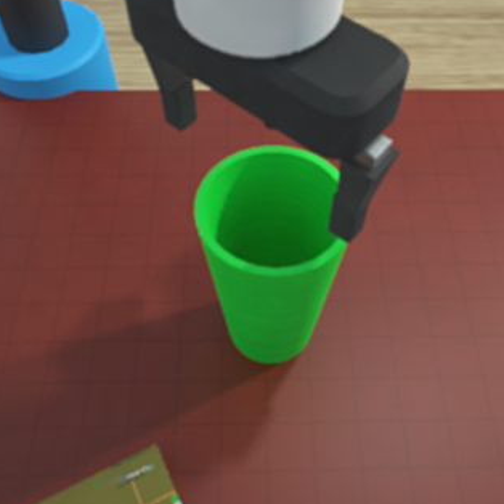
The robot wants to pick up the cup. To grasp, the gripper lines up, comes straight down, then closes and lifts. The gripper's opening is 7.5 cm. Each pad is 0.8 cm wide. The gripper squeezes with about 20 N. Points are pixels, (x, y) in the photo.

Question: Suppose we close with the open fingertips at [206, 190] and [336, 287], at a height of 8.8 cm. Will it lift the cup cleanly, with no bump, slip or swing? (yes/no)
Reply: yes
